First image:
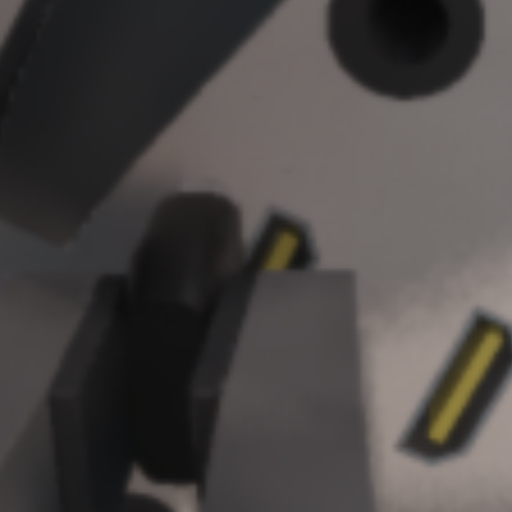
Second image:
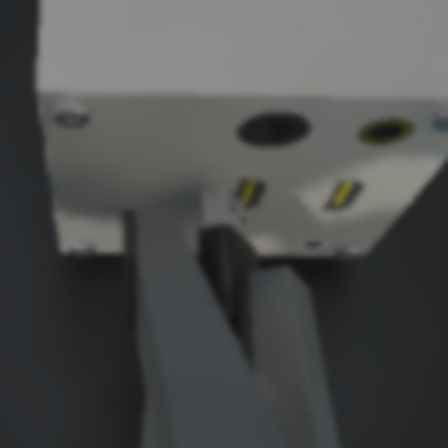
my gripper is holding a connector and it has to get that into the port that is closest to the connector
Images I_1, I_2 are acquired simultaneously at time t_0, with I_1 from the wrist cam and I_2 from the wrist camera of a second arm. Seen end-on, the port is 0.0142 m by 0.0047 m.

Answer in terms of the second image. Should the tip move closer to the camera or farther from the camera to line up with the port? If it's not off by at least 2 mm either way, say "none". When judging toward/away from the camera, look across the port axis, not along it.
Farther
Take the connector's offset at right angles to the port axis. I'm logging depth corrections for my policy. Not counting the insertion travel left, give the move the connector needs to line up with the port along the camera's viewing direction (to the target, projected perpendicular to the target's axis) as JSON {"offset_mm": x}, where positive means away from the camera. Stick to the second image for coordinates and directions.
{"offset_mm": 2.8}
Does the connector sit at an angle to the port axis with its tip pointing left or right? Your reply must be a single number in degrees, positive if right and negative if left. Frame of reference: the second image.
0
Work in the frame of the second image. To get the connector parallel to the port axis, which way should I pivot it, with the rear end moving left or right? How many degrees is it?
0 degrees
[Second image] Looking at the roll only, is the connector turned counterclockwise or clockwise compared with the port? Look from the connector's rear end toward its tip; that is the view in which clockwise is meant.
Counterclockwise
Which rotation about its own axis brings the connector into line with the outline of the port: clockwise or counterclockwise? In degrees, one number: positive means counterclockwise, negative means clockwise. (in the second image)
-29
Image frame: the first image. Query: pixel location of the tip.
(218, 257)
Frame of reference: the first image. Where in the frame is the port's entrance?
(261, 294)
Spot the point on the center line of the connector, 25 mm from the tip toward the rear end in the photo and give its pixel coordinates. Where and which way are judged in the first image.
(172, 387)
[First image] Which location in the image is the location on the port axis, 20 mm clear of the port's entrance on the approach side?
(231, 398)
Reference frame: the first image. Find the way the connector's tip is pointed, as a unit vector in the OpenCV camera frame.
[0.01, -0.39, 0.92]
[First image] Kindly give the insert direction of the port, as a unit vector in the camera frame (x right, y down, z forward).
[0.01, -0.40, 0.92]
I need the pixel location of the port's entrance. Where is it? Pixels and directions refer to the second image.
(248, 195)
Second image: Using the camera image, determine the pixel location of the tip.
(226, 198)
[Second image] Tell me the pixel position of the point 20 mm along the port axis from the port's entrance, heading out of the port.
(253, 289)
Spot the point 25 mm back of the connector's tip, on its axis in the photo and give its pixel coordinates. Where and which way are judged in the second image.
(232, 319)
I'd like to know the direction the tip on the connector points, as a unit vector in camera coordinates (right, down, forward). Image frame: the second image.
[0.02, -0.92, 0.39]
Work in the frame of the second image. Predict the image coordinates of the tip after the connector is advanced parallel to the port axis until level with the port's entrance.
(226, 190)
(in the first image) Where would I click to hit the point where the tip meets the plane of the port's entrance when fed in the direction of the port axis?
(220, 250)
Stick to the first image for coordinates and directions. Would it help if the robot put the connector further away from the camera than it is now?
Yes
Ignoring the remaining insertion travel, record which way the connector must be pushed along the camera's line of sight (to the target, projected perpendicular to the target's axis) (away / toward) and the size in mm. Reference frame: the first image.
Away, 2.7 mm
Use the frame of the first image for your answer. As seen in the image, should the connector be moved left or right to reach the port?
Right
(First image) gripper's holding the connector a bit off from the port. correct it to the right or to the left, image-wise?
to the right
